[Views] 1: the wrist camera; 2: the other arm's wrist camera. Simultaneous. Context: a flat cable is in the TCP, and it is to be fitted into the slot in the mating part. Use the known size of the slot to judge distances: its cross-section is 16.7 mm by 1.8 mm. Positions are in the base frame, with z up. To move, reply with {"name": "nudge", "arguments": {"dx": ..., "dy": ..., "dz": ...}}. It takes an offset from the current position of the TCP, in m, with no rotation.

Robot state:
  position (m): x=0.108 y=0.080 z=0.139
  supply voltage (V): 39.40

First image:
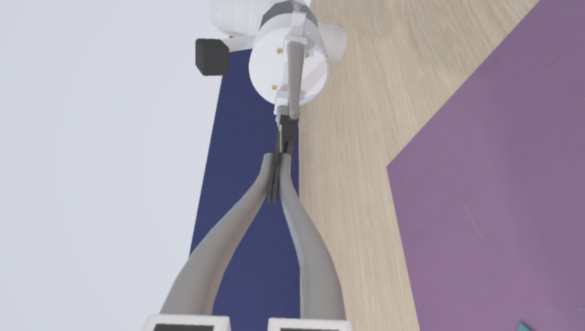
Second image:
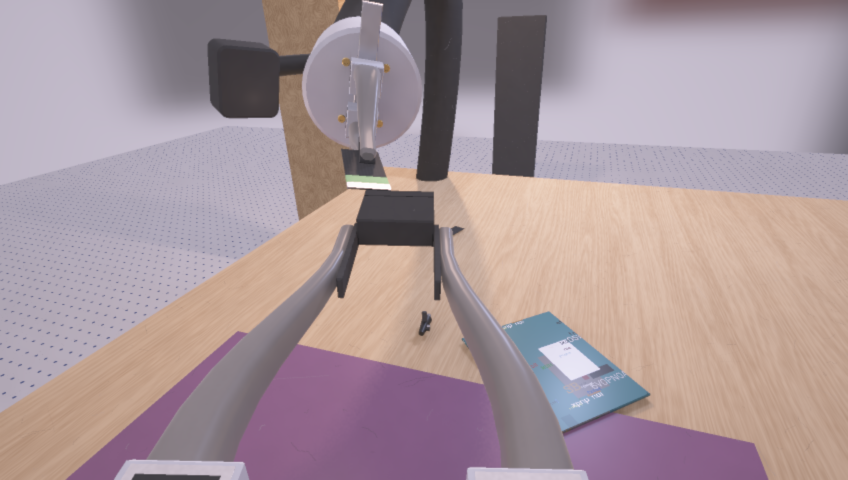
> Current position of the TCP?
x=0.108 y=0.080 z=0.139
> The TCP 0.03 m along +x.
{"name": "nudge", "arguments": {"dx": 0.030, "dy": 0.000, "dz": 0.000}}
